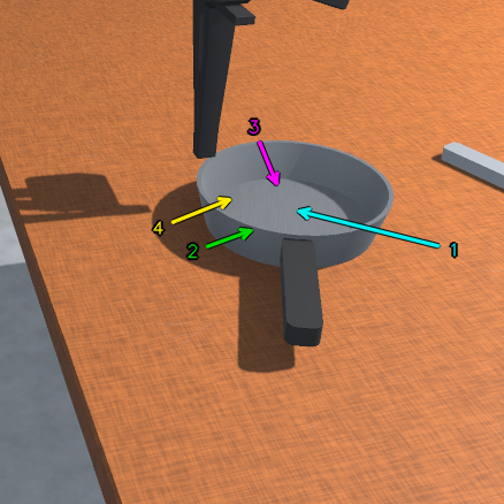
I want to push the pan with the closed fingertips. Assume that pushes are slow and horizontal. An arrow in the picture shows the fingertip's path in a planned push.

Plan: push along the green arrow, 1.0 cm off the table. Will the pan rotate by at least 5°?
No
